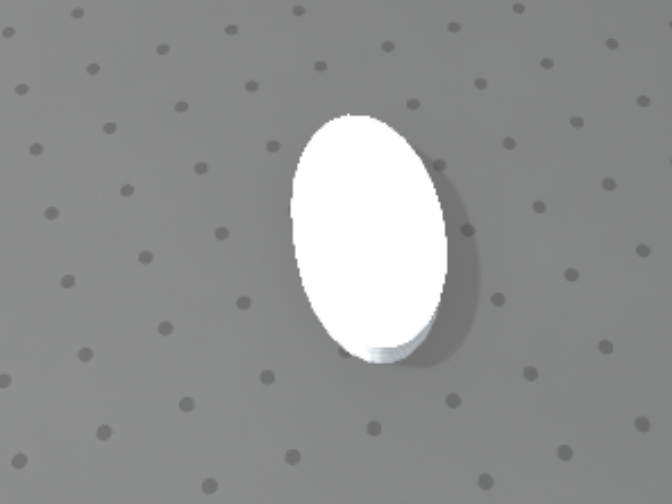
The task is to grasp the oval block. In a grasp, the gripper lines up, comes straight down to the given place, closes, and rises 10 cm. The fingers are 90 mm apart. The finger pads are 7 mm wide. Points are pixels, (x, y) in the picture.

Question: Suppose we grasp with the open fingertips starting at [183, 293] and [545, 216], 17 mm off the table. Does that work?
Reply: No.
